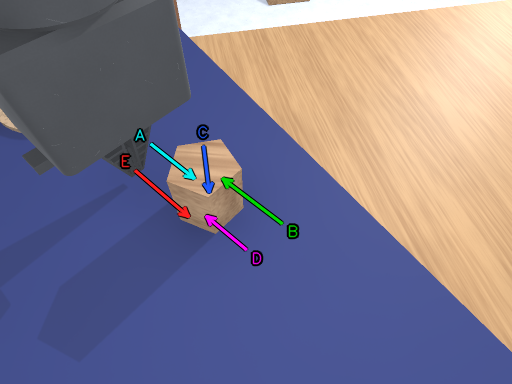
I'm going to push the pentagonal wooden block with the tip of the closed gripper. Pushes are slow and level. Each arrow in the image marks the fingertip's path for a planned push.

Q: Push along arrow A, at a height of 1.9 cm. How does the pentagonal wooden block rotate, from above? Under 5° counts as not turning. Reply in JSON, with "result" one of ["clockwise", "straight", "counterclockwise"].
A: {"result": "straight"}
